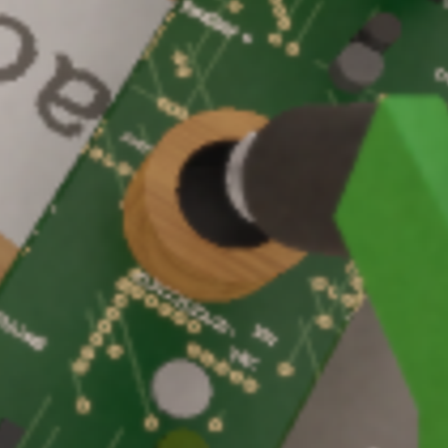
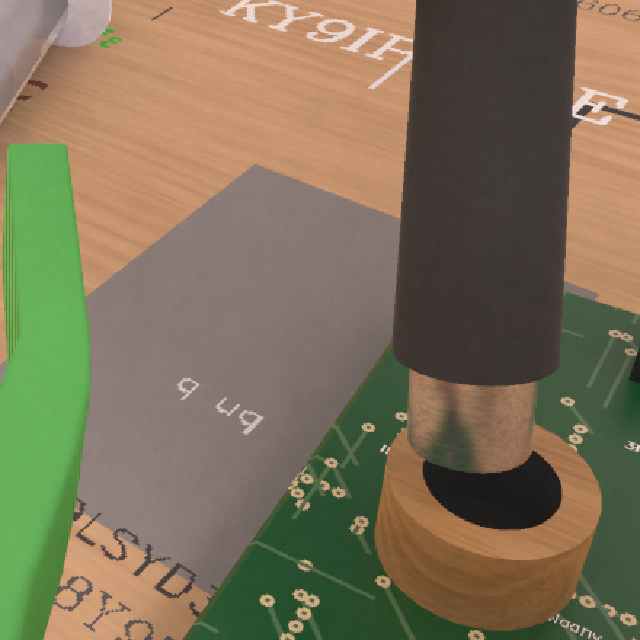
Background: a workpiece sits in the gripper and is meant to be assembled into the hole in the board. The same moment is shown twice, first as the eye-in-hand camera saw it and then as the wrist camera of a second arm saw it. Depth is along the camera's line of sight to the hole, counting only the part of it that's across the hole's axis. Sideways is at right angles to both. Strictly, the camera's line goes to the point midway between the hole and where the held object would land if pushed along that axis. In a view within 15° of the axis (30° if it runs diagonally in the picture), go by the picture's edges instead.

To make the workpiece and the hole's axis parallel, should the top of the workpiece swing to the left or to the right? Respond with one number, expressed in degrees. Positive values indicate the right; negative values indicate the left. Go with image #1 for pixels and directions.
-1
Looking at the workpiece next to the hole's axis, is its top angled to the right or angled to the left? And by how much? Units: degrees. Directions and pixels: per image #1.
1 deg right
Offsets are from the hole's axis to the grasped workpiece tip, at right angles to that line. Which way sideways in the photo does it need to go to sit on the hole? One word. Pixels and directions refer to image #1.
left
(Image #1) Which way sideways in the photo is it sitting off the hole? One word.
right
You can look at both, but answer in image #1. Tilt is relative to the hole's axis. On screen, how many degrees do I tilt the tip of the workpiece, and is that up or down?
18°, down
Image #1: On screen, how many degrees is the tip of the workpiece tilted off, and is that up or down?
18°, up
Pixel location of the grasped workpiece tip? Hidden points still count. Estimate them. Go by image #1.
x=278, y=176
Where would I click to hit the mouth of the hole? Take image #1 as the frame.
x=234, y=193
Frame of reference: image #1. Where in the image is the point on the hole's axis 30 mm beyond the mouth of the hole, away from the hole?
x=346, y=89
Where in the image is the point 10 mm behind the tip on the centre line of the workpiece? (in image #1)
x=318, y=178
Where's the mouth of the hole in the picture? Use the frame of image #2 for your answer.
x=491, y=479
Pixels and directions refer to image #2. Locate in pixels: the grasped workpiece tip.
x=468, y=445
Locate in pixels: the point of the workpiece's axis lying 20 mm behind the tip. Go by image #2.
x=480, y=239
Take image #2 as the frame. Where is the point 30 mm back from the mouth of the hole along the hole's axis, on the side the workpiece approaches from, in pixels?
x=555, y=222
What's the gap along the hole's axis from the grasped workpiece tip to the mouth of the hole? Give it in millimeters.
5.0 mm
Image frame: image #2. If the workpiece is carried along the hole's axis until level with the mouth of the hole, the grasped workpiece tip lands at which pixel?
x=460, y=482
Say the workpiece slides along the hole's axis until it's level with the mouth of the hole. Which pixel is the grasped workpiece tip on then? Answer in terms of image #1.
x=262, y=190
